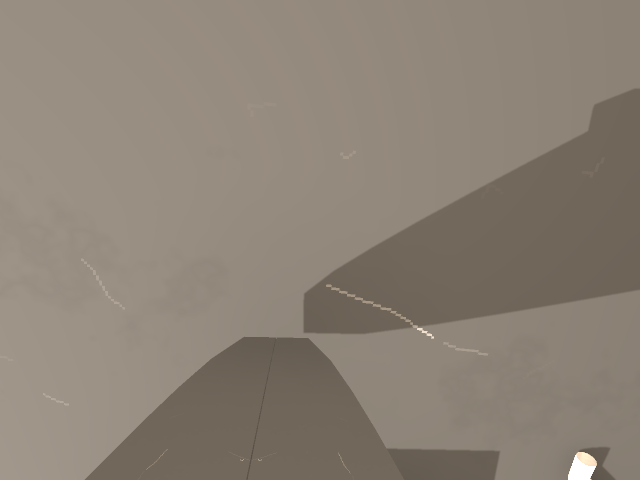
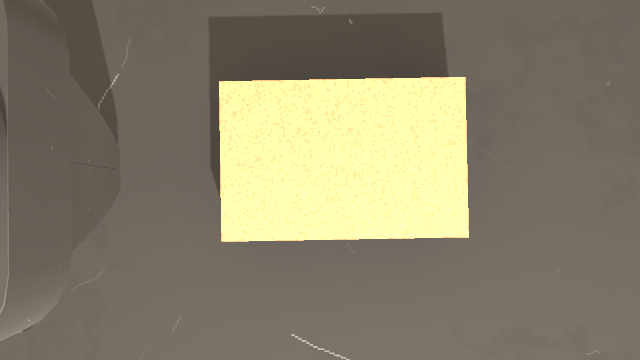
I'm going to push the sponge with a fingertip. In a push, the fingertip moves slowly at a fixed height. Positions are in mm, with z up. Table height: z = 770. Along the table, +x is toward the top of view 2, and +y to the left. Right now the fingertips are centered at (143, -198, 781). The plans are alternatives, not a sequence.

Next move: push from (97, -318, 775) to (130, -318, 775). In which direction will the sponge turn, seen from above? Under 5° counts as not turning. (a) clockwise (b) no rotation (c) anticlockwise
c

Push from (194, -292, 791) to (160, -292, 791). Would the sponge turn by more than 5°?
No

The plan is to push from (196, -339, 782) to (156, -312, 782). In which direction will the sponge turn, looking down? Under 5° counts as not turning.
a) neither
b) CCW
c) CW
c
